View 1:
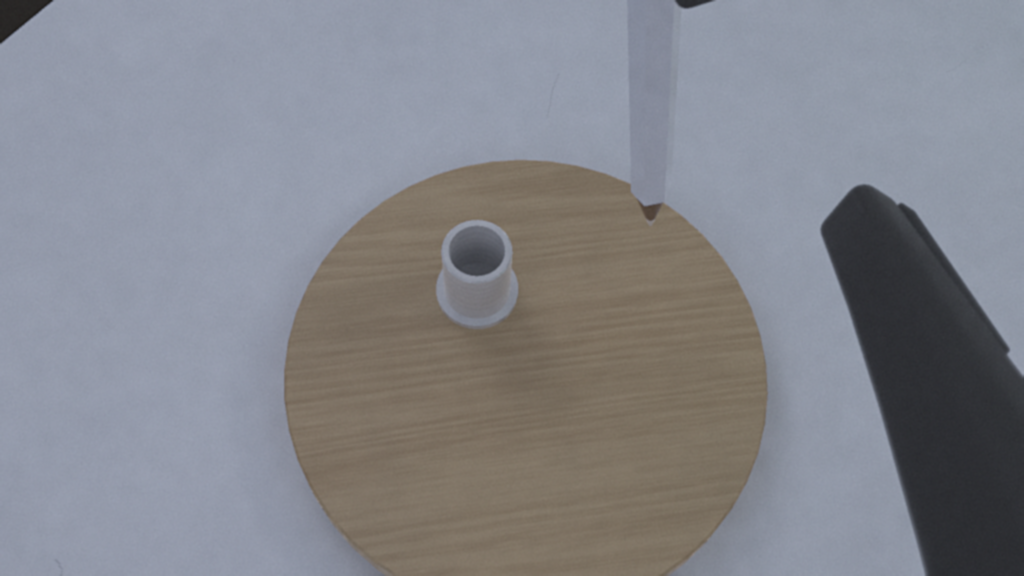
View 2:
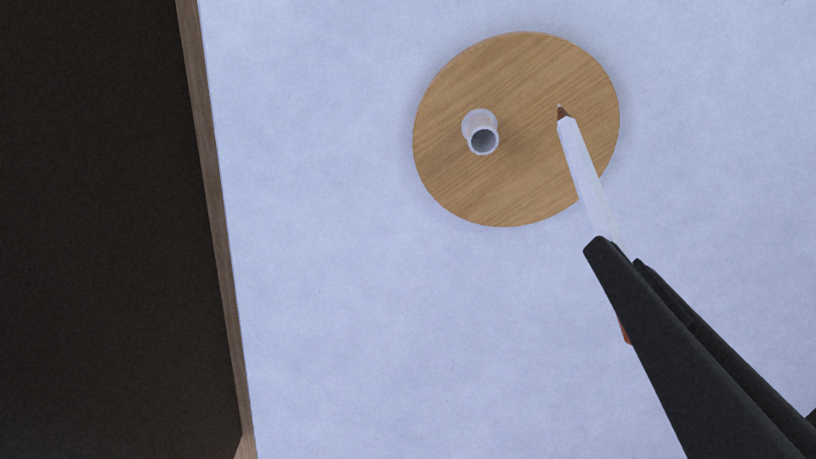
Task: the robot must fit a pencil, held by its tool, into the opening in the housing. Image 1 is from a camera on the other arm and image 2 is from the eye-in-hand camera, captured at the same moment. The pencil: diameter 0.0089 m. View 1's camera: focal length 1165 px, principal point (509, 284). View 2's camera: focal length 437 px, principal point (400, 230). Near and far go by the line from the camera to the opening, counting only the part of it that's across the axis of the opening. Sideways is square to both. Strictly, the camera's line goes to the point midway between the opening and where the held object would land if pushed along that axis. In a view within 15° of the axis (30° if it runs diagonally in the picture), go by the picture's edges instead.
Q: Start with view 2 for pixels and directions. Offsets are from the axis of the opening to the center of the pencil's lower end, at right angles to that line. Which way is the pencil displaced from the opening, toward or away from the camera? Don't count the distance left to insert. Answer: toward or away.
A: toward
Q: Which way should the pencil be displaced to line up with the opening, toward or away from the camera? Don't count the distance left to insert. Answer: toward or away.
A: away
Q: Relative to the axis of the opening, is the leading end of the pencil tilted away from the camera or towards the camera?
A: Towards
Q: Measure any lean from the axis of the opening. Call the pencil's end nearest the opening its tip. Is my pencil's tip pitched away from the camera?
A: No.
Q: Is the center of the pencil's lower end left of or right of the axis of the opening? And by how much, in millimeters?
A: Right, 40.6 mm
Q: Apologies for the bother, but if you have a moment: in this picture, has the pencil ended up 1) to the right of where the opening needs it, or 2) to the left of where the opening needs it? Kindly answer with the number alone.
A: 1
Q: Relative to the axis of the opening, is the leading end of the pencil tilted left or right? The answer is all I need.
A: Right
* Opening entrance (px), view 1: (476, 250)
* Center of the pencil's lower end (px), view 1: (650, 224)
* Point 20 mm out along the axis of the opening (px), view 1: (476, 210)
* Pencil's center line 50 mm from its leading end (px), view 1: (652, 125)
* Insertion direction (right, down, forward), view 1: [-0.02, 0.42, 0.91]
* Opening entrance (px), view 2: (483, 141)
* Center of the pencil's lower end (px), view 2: (558, 104)
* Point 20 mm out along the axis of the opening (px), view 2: (488, 156)
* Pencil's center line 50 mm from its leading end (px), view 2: (578, 160)
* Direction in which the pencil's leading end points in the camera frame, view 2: [0.10, -0.67, 0.74]
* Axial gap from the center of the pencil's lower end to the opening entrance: 9.6 mm
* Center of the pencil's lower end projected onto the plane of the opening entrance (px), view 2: (553, 98)
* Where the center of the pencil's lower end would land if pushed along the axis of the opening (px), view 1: (645, 242)
